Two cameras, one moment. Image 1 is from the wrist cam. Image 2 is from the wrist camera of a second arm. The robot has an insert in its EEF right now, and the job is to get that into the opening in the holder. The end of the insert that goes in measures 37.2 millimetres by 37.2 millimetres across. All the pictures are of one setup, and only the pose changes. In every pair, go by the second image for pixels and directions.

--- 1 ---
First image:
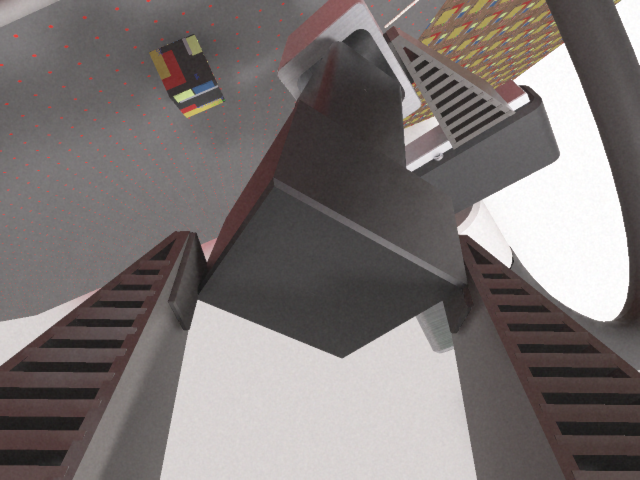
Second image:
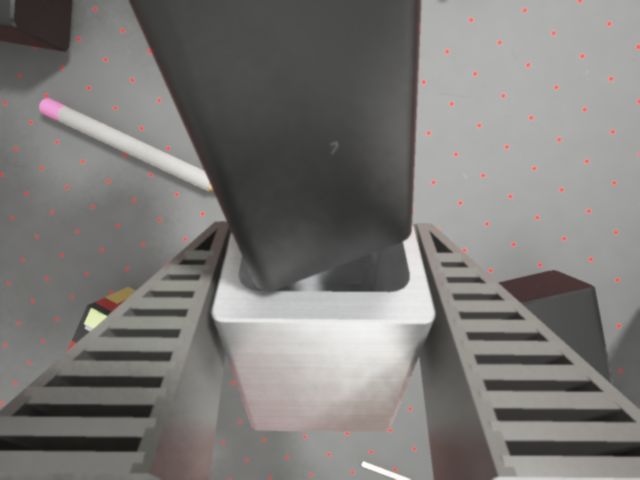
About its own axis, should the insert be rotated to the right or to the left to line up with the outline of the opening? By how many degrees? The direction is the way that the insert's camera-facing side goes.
Left, 20.2 degrees

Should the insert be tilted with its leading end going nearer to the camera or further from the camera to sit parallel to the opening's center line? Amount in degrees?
Nearer, 0.7 degrees

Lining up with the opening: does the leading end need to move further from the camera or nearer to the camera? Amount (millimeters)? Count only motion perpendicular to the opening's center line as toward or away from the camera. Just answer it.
Nearer, 0.2 mm
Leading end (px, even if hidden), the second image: (313, 216)
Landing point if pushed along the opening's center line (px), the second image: (313, 229)

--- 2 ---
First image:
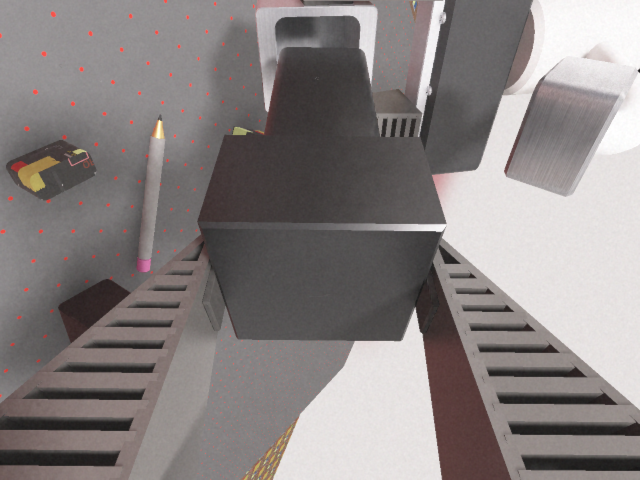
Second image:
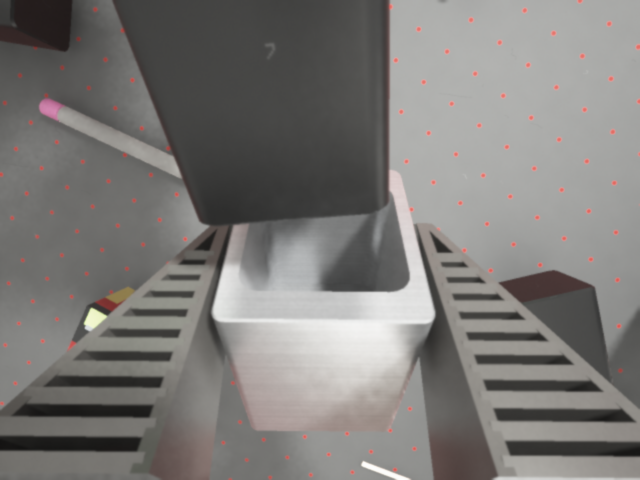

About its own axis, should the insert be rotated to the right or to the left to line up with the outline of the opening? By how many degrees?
Right, 0.4 degrees

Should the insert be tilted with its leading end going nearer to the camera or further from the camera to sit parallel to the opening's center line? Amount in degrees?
Further, 6.2 degrees
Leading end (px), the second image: (297, 174)
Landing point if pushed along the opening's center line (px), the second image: (300, 230)

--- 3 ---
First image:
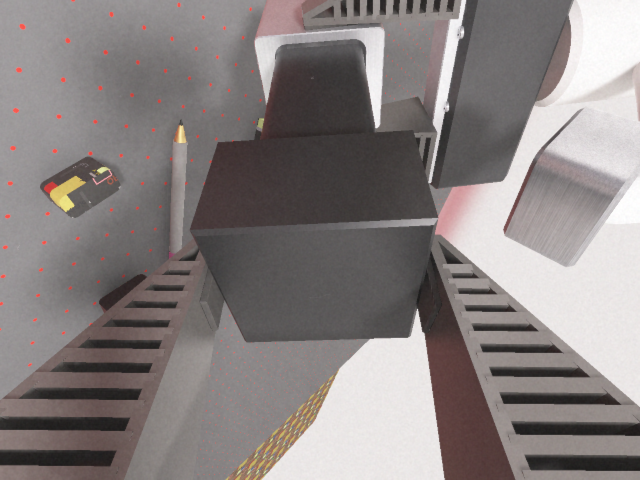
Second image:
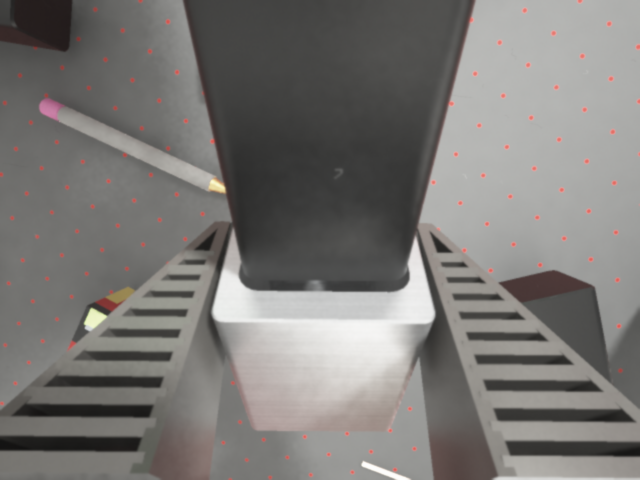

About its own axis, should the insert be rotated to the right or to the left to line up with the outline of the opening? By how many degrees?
0.0 degrees

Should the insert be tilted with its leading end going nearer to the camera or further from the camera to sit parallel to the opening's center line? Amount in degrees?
0.0 degrees

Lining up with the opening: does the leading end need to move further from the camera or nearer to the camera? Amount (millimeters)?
Nearer, 0.4 mm
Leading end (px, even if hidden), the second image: (324, 226)
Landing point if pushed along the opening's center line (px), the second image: (324, 228)

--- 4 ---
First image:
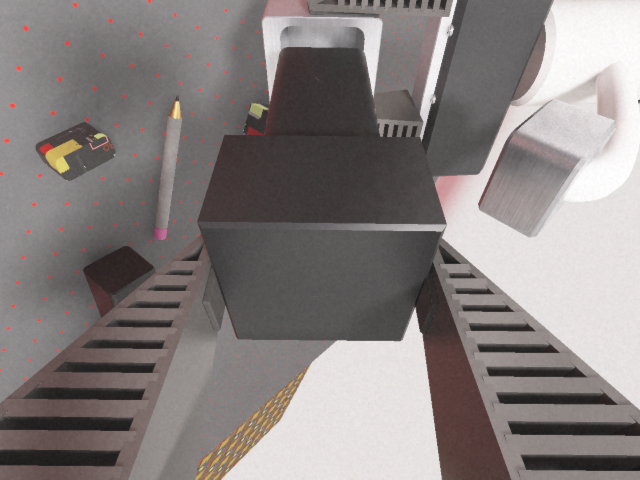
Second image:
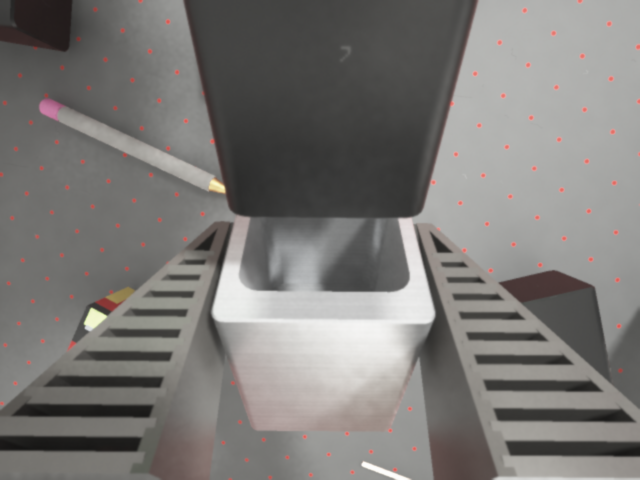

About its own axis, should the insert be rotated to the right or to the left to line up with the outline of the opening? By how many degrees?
0.0 degrees

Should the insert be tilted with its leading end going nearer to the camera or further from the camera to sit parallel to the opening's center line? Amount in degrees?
0.0 degrees

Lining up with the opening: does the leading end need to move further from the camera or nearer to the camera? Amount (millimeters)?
0.0 mm
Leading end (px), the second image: (325, 165)
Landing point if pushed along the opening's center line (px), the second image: (324, 230)

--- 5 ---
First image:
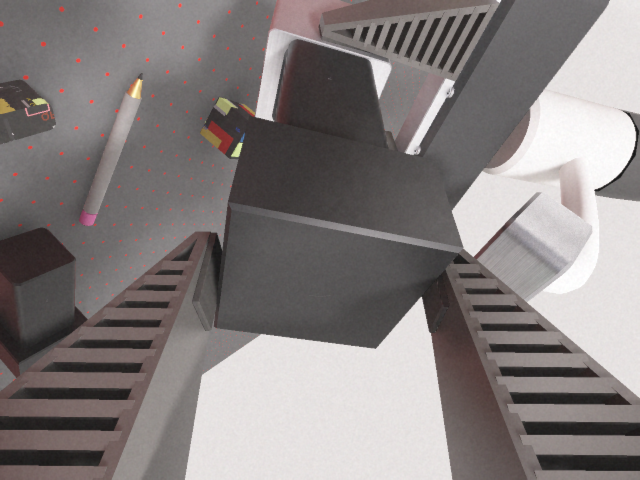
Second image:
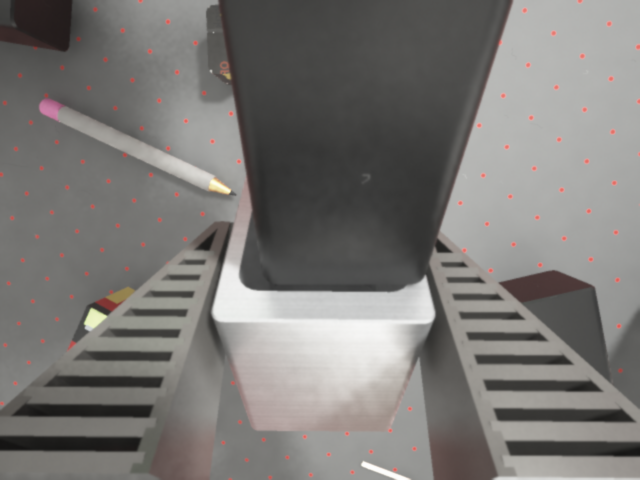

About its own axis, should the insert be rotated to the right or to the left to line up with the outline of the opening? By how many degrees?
Left, 0.7 degrees

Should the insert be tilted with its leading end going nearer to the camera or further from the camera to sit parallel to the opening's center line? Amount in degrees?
0.0 degrees
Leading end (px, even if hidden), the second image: (340, 229)
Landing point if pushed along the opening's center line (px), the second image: (340, 230)
